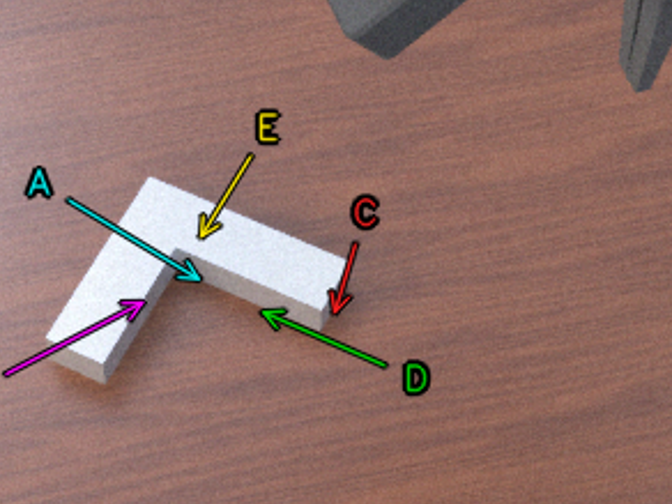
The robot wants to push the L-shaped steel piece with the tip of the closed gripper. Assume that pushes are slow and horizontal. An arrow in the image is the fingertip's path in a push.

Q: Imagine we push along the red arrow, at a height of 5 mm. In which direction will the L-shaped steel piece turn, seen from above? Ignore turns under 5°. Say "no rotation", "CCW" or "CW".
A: CW
